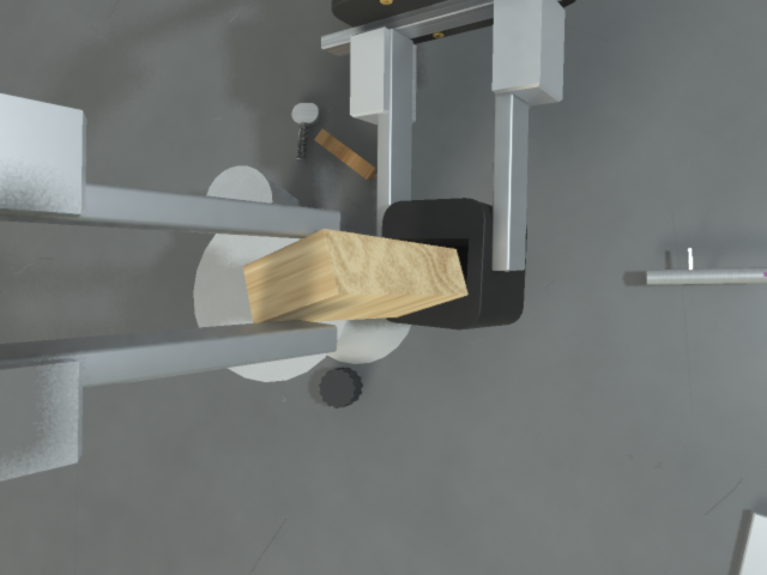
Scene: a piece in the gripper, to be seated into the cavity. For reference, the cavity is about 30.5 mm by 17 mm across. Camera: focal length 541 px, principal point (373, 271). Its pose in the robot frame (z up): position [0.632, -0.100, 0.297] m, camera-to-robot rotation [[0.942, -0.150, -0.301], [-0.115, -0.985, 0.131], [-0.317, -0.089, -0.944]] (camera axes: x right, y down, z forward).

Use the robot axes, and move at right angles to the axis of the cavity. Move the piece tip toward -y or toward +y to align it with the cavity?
+y

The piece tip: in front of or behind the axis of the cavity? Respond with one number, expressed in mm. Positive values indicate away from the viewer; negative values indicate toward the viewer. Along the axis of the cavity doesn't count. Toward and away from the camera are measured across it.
-5.2

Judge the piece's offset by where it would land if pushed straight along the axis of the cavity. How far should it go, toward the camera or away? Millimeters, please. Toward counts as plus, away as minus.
-5.2 mm

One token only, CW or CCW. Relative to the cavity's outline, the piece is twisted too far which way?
CCW

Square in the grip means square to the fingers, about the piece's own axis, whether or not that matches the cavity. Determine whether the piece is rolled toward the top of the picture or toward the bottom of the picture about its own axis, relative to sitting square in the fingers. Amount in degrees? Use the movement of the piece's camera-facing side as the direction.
Up, 19°

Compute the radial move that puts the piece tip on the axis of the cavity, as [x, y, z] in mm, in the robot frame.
[-2.9, 9.7, -0.9]

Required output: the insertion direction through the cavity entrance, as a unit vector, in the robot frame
[0.30, 0.00, -0.95]

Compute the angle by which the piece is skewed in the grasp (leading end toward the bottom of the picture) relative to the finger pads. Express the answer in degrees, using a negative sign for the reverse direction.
2

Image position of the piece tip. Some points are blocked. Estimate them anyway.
(425, 284)

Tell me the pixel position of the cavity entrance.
(430, 260)

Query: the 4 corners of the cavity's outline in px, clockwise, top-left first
(398, 238), (468, 238), (466, 285), (395, 281)

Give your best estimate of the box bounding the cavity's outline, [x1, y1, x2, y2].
[395, 238, 468, 285]

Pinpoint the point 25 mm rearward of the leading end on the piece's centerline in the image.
(385, 282)

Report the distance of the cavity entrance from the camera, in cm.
20.5 cm

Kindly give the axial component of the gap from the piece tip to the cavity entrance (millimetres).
11.5 mm

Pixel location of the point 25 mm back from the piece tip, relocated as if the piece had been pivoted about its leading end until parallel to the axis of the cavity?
(385, 282)

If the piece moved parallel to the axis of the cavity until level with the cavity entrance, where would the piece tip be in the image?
(441, 284)

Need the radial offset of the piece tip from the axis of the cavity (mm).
10.2 mm
